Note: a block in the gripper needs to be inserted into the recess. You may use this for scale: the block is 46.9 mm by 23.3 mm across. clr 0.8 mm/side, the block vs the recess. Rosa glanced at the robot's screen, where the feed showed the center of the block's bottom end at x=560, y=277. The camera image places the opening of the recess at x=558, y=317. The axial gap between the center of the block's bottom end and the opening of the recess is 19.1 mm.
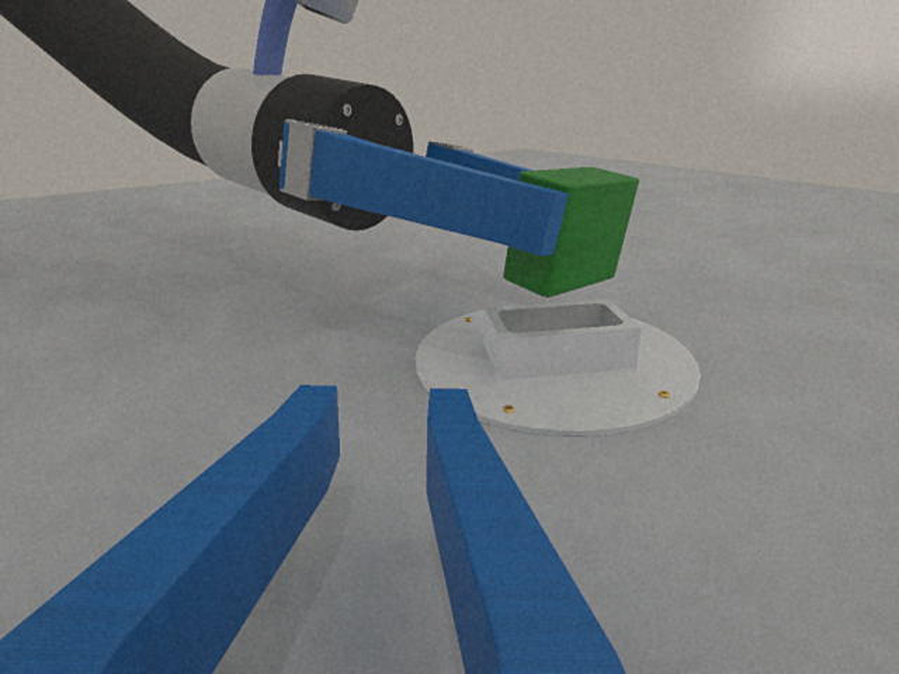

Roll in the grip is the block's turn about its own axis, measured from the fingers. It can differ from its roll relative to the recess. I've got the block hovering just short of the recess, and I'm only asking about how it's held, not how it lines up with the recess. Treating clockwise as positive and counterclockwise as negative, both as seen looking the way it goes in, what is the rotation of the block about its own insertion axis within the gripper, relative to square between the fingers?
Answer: 9°
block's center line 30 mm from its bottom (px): x=576, y=201
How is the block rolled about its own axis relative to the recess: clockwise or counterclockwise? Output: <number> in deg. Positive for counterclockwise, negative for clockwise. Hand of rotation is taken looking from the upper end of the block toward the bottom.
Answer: 35
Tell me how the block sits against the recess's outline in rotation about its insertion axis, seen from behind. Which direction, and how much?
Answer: Counterclockwise, 35 degrees
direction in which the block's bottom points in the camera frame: [-0.11, 0.89, 0.45]
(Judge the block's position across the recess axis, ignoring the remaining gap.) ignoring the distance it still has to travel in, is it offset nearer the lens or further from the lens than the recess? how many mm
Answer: nearer the lens, 5.5 mm
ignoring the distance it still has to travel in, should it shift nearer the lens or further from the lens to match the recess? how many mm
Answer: further from the lens, 5.5 mm
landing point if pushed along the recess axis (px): x=557, y=322
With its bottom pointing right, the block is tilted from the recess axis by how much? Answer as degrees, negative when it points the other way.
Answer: -8
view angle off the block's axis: 71°
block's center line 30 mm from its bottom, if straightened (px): x=565, y=200
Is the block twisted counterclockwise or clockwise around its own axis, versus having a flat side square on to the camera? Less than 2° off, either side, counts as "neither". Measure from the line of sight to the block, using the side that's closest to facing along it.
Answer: clockwise
